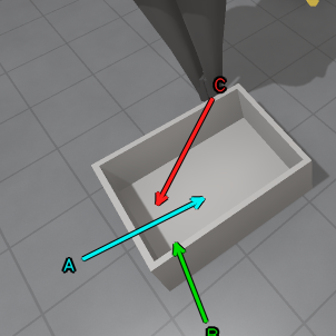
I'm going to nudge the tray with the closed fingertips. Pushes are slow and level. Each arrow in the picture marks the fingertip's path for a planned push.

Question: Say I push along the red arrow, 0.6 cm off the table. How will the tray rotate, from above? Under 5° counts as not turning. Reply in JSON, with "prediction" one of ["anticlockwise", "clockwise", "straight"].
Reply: {"prediction": "anticlockwise"}
